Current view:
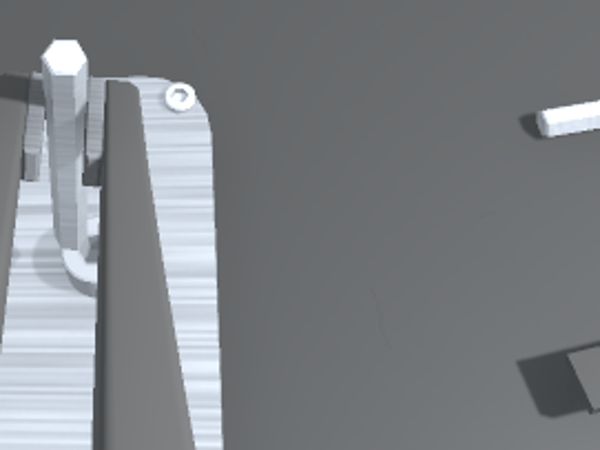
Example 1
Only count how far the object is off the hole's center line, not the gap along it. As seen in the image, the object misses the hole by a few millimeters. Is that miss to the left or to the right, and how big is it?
To the left, 3 mm
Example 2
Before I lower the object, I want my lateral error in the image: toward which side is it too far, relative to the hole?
The left.
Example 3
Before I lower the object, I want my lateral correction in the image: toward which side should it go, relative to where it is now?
The right.
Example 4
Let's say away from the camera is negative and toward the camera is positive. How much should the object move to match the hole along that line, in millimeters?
-1 mm
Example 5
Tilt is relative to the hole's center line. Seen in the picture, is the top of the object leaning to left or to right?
right
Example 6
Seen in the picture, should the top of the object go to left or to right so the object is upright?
left
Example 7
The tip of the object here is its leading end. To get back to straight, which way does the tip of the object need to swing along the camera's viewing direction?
Toward the camera
